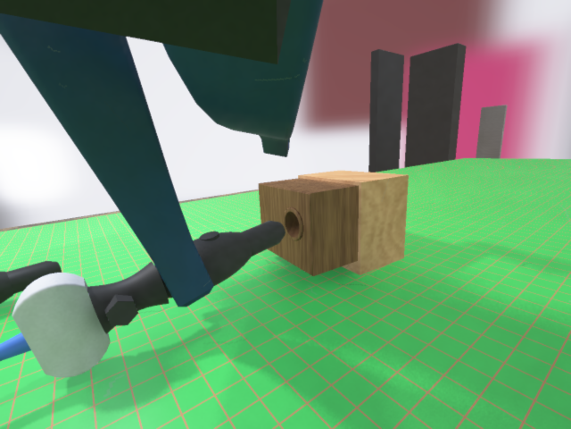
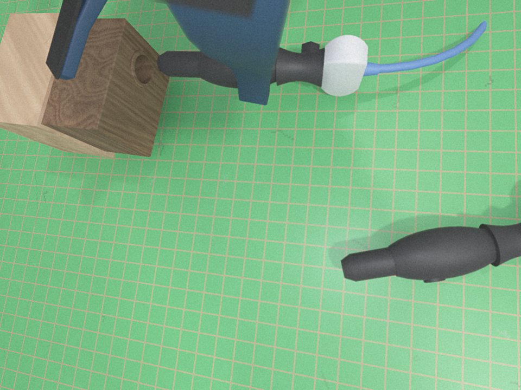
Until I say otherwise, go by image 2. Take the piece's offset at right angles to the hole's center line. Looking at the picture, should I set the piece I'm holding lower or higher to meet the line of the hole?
lower
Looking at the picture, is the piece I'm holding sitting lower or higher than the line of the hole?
higher
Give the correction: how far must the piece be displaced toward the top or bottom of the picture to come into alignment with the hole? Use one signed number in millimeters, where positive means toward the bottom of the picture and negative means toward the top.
+2.5 mm
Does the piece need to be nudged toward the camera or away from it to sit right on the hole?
Toward it
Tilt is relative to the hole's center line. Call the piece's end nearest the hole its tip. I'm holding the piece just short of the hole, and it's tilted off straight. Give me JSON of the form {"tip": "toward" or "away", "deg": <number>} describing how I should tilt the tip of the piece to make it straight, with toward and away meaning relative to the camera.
{"tip": "away", "deg": 10}
